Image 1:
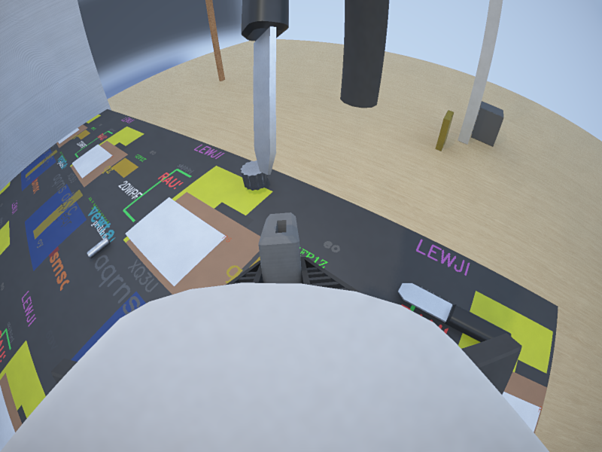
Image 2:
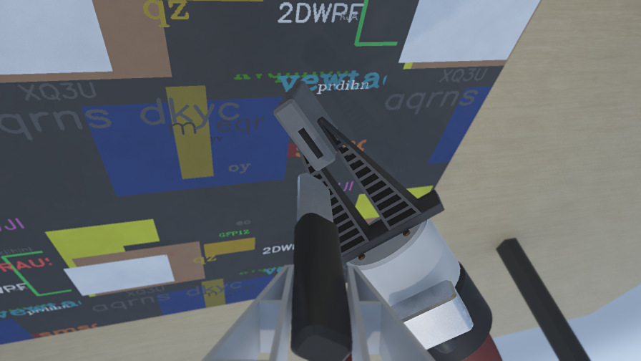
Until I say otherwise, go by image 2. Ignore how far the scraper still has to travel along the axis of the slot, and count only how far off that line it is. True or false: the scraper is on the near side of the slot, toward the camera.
False
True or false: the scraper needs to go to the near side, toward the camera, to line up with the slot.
True
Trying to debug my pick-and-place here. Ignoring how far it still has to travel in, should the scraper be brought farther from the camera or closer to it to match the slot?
Closer
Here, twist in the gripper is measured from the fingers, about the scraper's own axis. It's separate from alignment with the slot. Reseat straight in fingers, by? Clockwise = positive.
-32°
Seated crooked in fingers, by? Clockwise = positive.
+32°
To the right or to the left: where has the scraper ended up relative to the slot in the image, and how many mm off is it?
To the right, 6.1 mm
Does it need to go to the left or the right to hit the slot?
left
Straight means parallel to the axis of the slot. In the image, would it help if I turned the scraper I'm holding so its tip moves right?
Yes
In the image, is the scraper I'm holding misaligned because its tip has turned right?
No
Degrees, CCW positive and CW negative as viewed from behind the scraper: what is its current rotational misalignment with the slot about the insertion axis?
23°
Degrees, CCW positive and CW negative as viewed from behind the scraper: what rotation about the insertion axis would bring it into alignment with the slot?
-23°
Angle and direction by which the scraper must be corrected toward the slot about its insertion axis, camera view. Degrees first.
23° clockwise
